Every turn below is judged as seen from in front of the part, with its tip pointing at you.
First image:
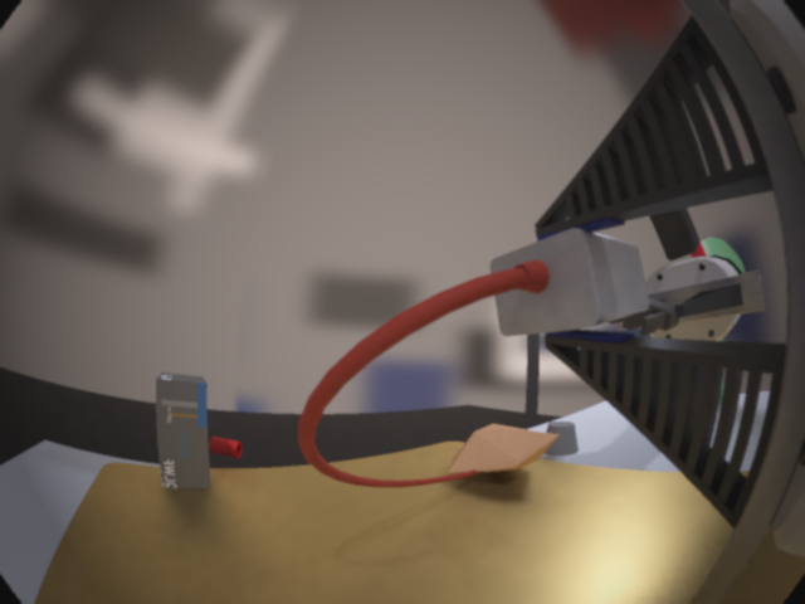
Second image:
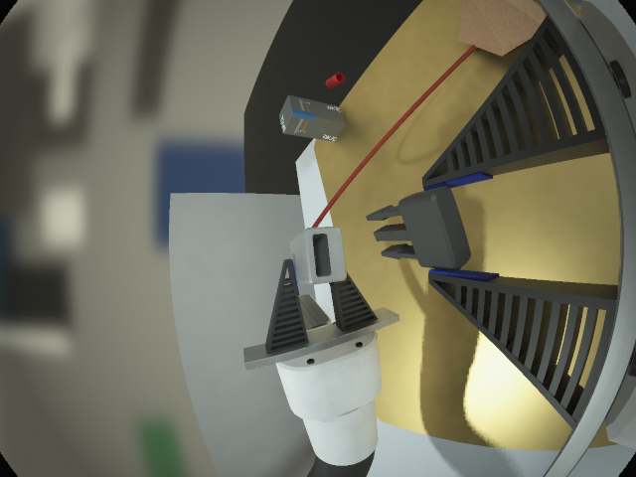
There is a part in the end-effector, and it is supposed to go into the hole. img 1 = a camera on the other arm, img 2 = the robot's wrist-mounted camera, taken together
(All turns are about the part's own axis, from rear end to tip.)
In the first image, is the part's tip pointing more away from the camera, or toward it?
Toward

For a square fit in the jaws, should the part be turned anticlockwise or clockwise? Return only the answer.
Anticlockwise
